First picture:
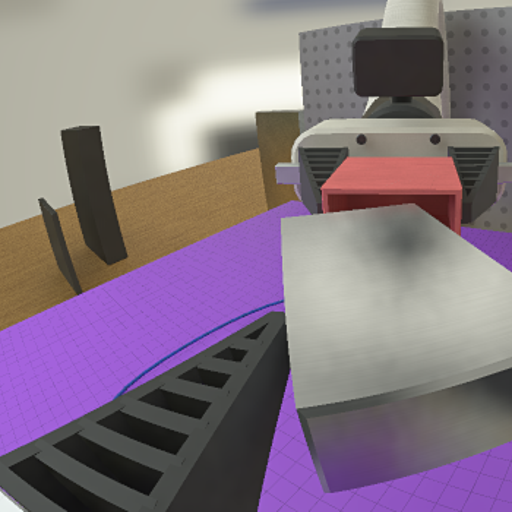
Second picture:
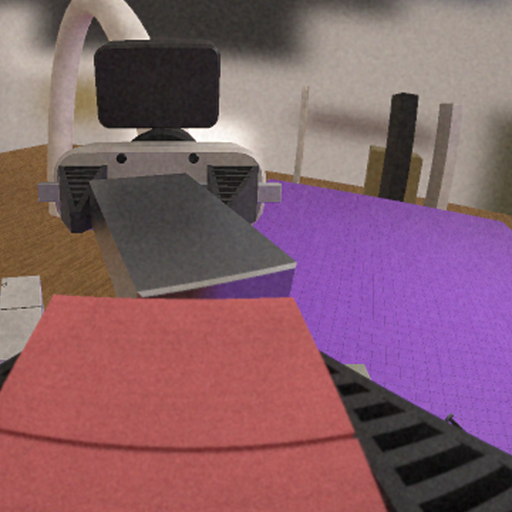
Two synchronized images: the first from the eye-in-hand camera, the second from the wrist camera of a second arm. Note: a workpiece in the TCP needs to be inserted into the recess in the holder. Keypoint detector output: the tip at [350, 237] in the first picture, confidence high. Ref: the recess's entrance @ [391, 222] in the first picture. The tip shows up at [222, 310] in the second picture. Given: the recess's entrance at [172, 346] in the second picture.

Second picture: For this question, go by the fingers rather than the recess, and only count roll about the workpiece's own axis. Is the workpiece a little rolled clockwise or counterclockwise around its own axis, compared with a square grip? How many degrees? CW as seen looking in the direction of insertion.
2.1 degrees counterclockwise
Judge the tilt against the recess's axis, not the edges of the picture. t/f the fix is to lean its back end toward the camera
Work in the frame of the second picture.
false
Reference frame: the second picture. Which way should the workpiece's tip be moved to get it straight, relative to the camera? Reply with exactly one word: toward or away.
toward
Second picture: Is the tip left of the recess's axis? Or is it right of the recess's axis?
right
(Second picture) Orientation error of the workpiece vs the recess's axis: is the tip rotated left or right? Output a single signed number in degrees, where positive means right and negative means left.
+20.1
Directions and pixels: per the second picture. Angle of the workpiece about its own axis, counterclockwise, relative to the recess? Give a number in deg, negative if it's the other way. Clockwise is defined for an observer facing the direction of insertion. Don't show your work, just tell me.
+1.3
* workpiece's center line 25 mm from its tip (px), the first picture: [370, 272]
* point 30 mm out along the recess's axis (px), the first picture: [382, 267]
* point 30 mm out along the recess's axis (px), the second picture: [175, 273]
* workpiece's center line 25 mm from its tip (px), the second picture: [183, 257]
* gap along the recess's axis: 12.7 mm
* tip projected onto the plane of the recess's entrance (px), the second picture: [228, 345]
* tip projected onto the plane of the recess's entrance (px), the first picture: [357, 221]
